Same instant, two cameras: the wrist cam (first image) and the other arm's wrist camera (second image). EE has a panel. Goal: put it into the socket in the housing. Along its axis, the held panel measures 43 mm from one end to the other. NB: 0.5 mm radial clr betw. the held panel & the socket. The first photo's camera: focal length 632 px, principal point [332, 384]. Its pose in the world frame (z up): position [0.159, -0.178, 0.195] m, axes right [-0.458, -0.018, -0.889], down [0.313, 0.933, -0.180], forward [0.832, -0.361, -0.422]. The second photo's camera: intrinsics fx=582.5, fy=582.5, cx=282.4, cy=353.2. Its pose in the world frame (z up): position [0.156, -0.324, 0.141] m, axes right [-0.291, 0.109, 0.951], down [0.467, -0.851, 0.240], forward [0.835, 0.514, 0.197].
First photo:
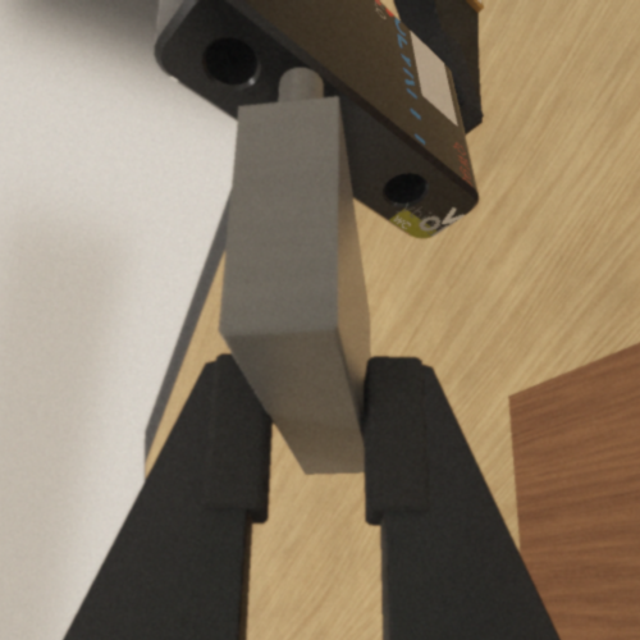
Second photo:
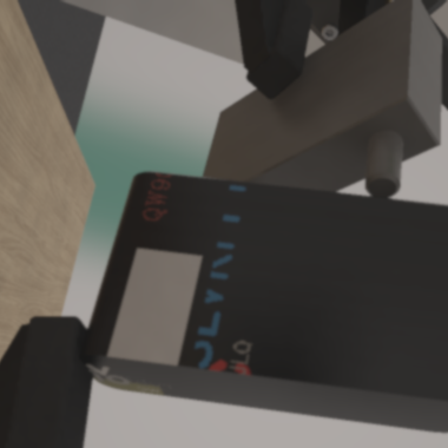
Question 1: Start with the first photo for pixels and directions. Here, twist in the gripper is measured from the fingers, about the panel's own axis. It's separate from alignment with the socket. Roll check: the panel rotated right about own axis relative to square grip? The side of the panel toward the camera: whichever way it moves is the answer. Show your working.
Across its leading end, its midline runs from [303, 177] to [338, 174]
Square in the fingers, that would run from [302, 175] to [338, 176]
So it's rolled about 9° left
=> no
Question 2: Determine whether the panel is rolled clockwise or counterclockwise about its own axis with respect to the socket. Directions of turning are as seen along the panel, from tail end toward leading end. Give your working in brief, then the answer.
Across its leading end, its midline runs from [303, 177] to [338, 174]
Matched to the socket, that would run from [308, 185] to [332, 167]
So it's rolled about 40° clockwise
=> clockwise
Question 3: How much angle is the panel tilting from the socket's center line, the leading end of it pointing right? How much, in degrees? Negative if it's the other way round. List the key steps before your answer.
Leading end at [320, 176]
30 mm back along its center line: [317, 337]
If it were straight, that would be at [330, 329]
The difference has a component of 14.2 px left
At about 6.97 px/mm, that's 14.2 / 6.97 = 2.0 mm
Its tail end leans asin(2.0 / 30) = 4° that way, so its leading end points right
=> 4
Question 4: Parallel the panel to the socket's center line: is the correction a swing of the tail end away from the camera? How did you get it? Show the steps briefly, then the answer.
Leading end at [320, 176]
30 mm back along its center line: [317, 337]
If it were straight, that would be at [330, 329]
The difference has a component of 8.0 px away from the camera
At about 3.79 px/mm, that's 8.0 / 3.79 = 2.1 mm
Its tail end leans asin(2.1 / 30) = 4° that way, so its leading end points toward the camera
=> no
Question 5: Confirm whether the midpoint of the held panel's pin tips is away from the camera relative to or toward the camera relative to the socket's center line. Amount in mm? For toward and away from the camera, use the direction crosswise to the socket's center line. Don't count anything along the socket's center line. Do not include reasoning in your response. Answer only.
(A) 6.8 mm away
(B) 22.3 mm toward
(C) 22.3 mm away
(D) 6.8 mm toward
A
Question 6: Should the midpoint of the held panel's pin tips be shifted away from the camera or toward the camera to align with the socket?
toward
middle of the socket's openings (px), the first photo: [328, 135]
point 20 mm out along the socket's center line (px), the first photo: [336, 233]
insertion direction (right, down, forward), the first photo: [-0.06, -0.88, 0.47]
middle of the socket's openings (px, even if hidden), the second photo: [317, 214]
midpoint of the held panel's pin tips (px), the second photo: [297, 225]
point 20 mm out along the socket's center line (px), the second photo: [329, 128]
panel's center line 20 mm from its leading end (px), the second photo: [309, 150]
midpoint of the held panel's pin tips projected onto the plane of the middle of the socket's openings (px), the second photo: [296, 232]
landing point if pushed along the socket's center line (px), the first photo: [320, 169]
